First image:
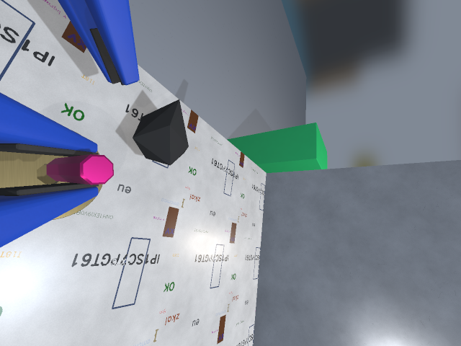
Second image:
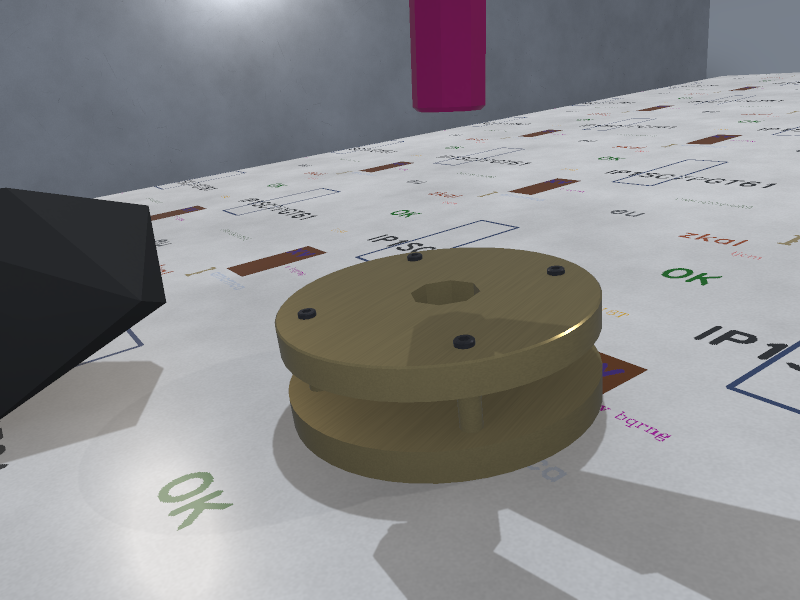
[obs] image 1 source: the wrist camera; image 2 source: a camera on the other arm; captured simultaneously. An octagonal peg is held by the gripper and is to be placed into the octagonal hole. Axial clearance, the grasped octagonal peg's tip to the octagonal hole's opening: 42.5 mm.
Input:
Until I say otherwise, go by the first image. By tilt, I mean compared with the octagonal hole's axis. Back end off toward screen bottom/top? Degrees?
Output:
Toward screen bottom, 4°
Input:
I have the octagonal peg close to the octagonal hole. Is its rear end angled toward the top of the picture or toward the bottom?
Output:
Bottom
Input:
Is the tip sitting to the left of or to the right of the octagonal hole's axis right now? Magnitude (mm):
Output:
Left, 5.6 mm
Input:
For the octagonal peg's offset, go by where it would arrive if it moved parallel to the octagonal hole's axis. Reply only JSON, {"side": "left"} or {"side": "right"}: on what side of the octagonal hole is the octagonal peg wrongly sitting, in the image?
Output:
{"side": "left"}
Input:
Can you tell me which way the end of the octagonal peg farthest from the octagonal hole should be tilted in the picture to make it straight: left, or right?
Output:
Right
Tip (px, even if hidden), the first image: [60, 169]
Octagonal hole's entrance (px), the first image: [50, 173]
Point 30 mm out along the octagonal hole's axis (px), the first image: [64, 171]
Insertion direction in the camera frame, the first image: [-0.84, 0.06, 0.54]
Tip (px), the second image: [448, 110]
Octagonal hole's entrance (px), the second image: [445, 292]
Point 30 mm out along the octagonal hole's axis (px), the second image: [433, 168]
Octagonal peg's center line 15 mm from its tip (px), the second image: [447, 35]
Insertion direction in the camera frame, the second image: [0.11, 0.93, 0.35]
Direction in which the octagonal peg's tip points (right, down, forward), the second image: [0.04, 0.95, 0.32]
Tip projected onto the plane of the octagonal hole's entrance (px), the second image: [464, 295]
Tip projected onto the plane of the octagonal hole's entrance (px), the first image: [41, 173]
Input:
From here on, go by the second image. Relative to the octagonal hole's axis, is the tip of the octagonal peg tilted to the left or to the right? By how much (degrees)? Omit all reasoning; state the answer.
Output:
Left, 4°
